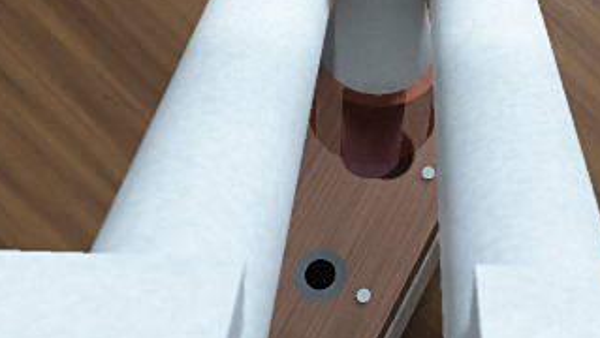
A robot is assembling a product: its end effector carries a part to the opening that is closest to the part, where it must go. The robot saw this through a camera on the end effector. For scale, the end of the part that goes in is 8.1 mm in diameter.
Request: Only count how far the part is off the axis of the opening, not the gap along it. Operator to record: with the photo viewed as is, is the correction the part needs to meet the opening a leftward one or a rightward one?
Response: Rightward
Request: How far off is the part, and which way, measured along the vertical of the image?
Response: 7 mm toward the bottom
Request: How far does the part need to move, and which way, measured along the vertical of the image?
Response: 7 mm toward the top
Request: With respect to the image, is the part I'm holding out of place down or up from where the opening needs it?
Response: down
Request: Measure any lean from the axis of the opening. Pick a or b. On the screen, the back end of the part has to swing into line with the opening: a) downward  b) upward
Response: a
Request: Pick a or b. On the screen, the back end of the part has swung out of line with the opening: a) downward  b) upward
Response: b
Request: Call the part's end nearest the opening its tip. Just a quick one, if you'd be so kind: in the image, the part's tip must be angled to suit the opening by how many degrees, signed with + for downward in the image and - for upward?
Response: -12.5°
